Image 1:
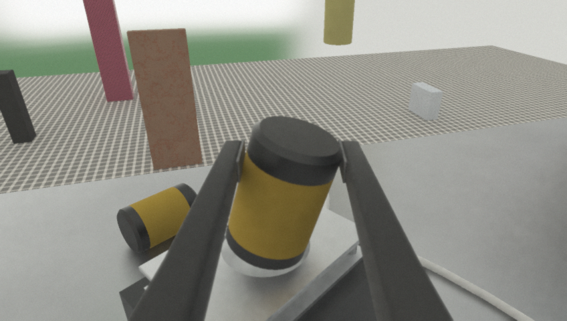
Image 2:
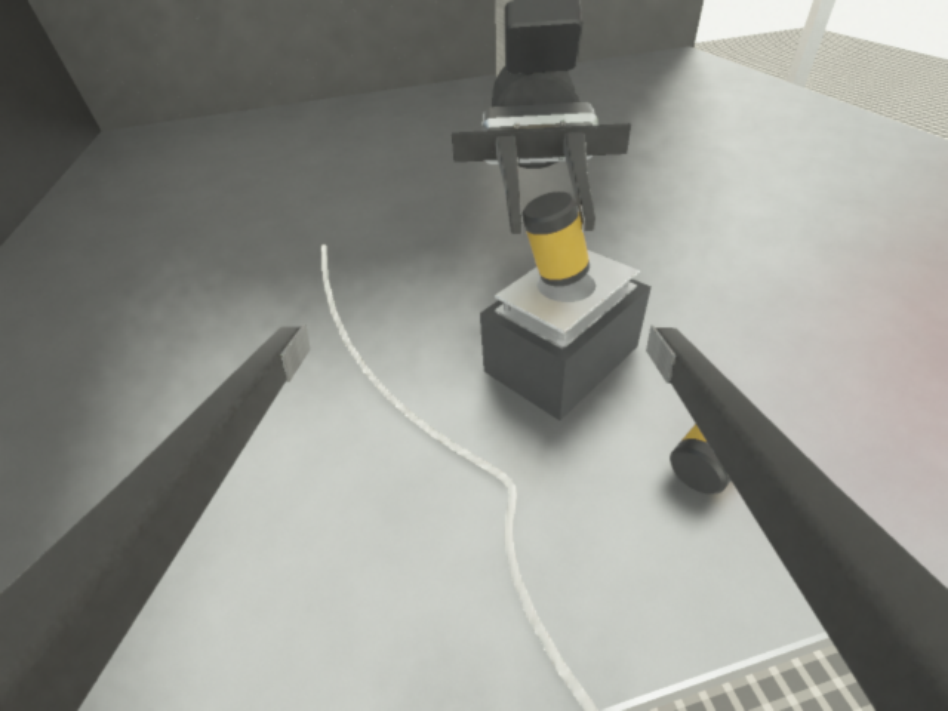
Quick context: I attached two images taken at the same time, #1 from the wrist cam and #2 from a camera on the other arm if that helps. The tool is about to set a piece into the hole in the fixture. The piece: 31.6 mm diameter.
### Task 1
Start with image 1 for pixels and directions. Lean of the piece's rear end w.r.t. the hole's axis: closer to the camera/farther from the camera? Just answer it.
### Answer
closer

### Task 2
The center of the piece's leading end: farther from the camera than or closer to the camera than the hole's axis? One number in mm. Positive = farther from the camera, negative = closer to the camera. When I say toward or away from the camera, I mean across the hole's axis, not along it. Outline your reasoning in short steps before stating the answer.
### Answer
Image 1: leading end at (264, 243), hole at (265, 243)
Image 2: leading end at (565, 272), hole at (566, 284)
Let g be the gap along the axis, d the offset away from image 1's camera, and s the offset to the right in image 1
s ≈ -0.4 mm
In image 1 it looks 0.3 mm out along the axis: 0.76 g + 0.65 d = 0.3
In image 2 it looks 7.2 mm out along the axis: 0.82 g - 0.56 d - 0.13 s = 7.2
Solving: g = 5.0 mm, d = -5.4 mm
Answer: -5.4

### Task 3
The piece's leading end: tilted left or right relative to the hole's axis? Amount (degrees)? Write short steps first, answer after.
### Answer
Leading end at (264, 243)
30 mm back along its center line: (285, 180)
If it were straight, that would be at (262, 177)
The difference has a component of 22.9 px right
At about 2.82 px/mm, that's 22.9 / 2.82 = 8.1 mm
Its rear end leans asin(8.1 / 30) = 16° that way, so its leading end points left
Answer: left, 16°
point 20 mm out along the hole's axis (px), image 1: (264, 203)
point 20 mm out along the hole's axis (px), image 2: (568, 257)
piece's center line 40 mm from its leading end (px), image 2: (550, 217)
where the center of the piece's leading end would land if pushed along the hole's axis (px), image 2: (565, 279)
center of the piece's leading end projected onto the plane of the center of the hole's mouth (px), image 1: (265, 252)

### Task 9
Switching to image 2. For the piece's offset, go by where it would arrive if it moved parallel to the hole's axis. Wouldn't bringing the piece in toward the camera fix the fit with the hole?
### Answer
Yes

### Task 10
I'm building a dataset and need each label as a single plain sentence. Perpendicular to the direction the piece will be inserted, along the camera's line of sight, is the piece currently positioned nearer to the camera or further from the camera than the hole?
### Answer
It is positioned further from the camera.
